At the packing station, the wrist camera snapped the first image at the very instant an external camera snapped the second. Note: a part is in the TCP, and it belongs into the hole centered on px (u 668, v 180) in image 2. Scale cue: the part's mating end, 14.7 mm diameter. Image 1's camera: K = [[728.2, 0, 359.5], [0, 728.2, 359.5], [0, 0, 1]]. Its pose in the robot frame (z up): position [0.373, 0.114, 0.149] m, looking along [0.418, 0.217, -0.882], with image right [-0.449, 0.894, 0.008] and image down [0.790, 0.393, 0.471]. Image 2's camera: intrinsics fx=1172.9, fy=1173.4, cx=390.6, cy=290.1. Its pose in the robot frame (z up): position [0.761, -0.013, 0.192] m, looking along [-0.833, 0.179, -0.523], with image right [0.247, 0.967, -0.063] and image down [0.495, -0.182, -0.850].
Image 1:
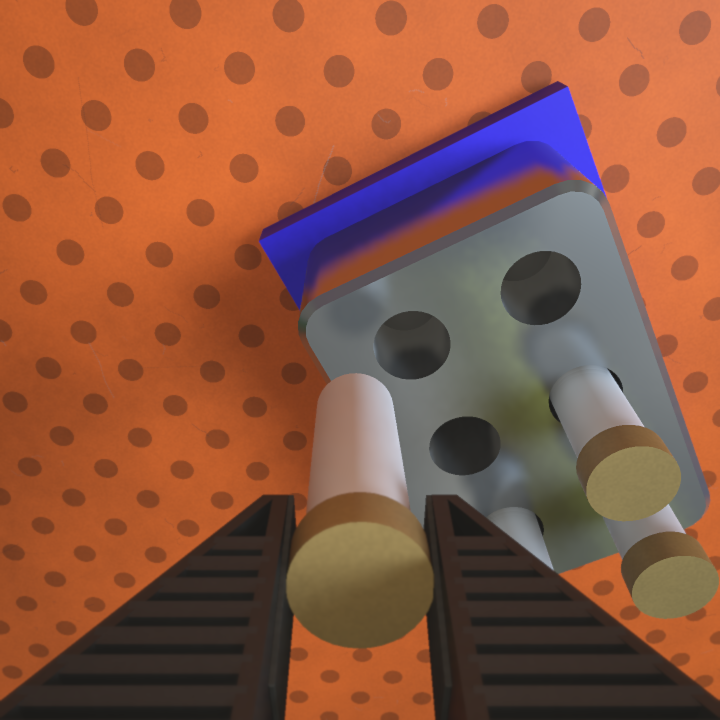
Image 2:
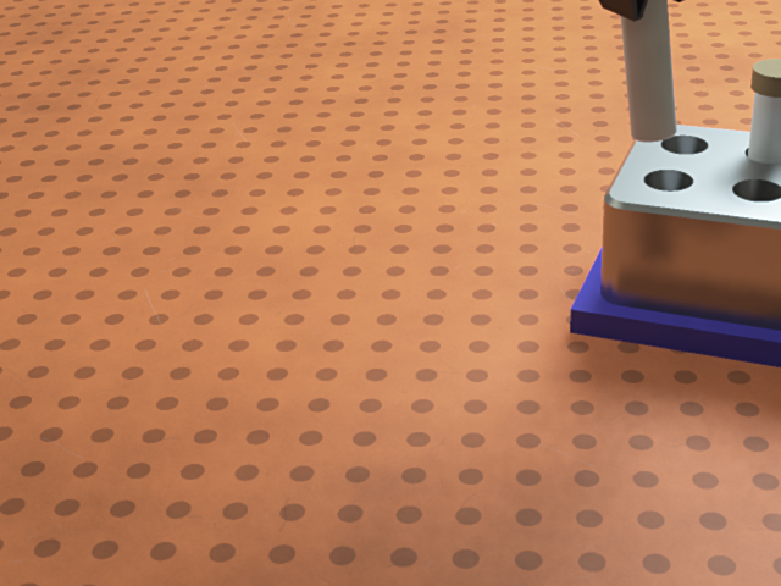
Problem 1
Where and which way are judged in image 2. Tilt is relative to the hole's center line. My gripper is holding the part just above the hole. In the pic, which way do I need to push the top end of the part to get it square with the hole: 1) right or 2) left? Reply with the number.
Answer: 1
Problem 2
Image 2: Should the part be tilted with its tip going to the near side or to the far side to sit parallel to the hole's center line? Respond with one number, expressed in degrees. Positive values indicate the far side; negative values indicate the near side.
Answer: 6
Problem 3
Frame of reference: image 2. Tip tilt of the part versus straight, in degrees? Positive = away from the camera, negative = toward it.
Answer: -6°
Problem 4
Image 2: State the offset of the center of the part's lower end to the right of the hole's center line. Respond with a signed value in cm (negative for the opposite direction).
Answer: -0.56
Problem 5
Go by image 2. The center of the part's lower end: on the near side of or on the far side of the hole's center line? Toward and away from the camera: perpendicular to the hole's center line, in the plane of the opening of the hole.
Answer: Near side
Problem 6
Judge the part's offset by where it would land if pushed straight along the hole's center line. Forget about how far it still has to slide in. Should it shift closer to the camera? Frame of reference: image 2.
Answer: No
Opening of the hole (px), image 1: (412, 346)
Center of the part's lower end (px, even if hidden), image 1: (355, 407)
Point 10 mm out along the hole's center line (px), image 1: (415, 368)
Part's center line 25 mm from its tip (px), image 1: (356, 465)
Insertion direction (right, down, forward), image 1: [-0.01, -0.47, 0.88]
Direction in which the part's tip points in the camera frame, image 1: [-0.02, -0.31, 0.95]
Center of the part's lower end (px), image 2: (654, 135)
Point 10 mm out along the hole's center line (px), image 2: (670, 153)
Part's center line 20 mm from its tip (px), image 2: (649, 75)
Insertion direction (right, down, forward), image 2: [0.06, 0.85, 0.52]
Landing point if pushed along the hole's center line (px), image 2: (650, 194)
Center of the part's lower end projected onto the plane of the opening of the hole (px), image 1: (354, 355)
